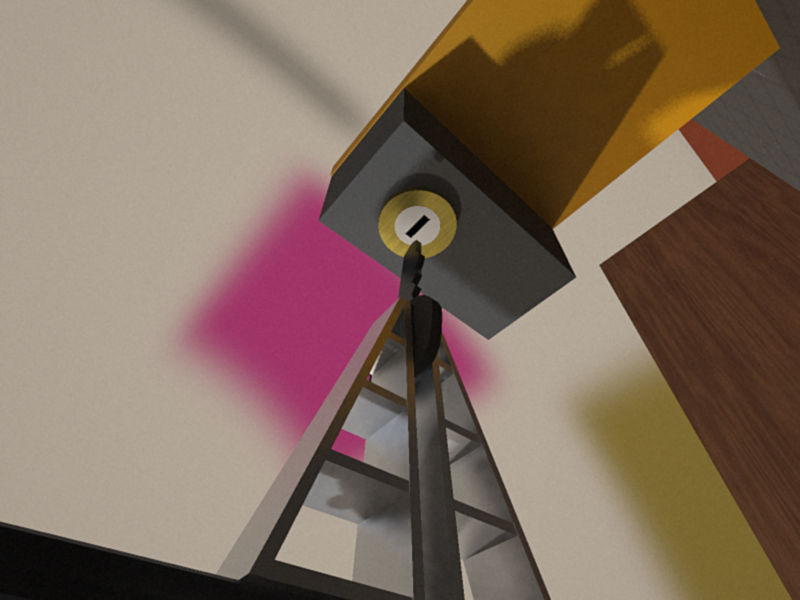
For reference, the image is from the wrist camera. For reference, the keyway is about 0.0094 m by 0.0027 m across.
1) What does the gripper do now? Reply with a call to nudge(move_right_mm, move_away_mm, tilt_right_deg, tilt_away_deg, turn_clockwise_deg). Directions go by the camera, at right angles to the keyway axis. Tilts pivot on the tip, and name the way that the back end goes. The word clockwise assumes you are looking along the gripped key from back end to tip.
nudge(0.6, -0.5, 6, -8, 3)
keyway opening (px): [417, 226]
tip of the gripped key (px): [416, 243]
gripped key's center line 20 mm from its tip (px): [410, 290]
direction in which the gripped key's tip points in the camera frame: [0.09, -0.74, 0.67]
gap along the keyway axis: 9.5 mm
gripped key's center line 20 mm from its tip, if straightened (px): [417, 282]
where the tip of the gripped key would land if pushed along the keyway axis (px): [415, 228]
